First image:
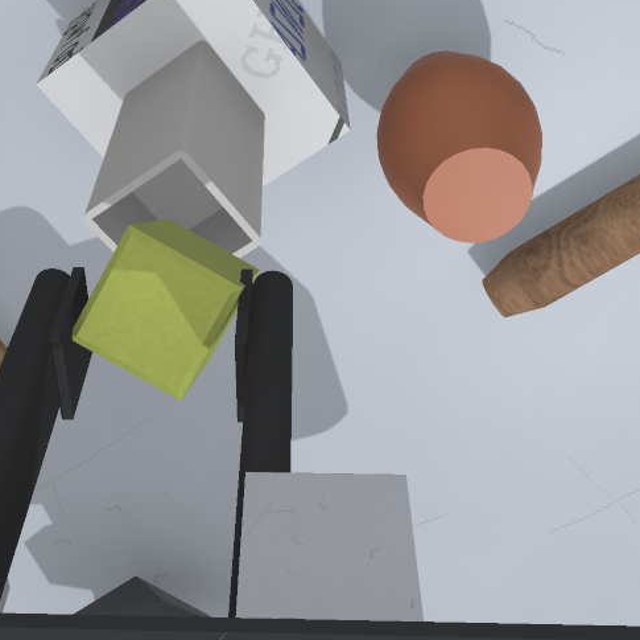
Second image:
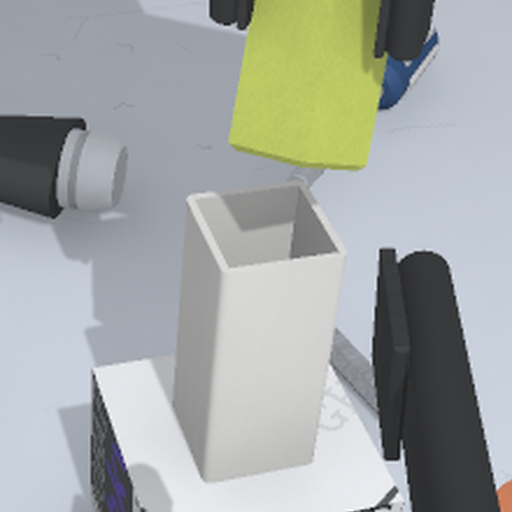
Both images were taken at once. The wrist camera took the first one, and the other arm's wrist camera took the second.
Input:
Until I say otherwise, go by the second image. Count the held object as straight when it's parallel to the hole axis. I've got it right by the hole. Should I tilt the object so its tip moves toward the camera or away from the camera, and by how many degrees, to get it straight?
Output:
Tip away from the camera, 29°
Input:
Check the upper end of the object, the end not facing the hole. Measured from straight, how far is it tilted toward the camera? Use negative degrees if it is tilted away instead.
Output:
-29°
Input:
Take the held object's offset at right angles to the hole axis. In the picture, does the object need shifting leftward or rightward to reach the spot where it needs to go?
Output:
It needs shifting leftward.
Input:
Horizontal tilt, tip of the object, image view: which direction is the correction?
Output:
Right
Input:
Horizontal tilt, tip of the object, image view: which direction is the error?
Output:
Left
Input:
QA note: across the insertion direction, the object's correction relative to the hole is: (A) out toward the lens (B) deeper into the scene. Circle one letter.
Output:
B
